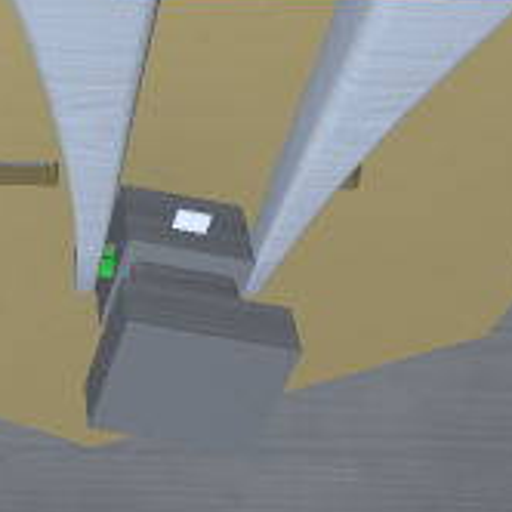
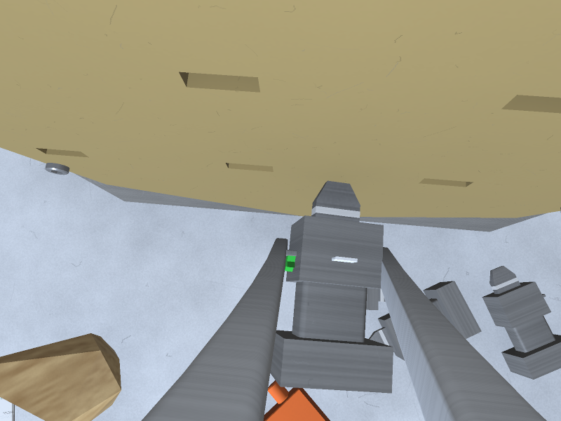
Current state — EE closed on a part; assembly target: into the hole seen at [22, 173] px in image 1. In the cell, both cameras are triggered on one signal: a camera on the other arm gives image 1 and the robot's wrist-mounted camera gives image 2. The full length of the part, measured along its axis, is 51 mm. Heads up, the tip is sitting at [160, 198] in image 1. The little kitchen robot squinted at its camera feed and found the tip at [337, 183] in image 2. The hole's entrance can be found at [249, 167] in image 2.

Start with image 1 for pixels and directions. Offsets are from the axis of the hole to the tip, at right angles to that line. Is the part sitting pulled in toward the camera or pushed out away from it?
Pushed out away from the camera, 7.5 mm.

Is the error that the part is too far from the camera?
Yes

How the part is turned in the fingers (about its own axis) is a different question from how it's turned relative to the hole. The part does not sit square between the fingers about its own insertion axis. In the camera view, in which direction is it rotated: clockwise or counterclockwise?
Clockwise

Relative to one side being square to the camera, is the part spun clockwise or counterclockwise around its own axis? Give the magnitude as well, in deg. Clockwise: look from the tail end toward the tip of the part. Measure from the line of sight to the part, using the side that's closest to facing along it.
clockwise, 25 degrees

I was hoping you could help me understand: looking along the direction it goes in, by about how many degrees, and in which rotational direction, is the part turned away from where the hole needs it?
12° clockwise

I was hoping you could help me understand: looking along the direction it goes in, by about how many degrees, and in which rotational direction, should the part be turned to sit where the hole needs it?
12° counterclockwise

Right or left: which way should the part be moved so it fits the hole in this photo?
left

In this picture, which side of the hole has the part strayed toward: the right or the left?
It has strayed toward the right.

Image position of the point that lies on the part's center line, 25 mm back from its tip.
[174, 285]

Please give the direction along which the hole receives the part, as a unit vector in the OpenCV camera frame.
[0.02, -0.64, 0.77]

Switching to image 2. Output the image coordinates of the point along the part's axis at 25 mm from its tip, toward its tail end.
[331, 275]

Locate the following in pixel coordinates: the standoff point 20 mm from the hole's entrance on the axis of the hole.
[241, 241]

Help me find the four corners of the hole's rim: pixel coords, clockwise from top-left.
[225, 162], [272, 166], [273, 171], [228, 168]

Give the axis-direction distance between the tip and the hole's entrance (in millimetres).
1.4 mm

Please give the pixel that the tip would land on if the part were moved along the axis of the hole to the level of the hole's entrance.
[337, 178]

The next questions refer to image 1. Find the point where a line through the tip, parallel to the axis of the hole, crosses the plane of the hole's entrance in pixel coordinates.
[159, 193]

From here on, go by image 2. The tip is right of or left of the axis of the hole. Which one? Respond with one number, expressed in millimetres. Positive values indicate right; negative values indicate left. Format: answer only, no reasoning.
23.9

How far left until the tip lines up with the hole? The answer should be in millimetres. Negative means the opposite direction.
23.9
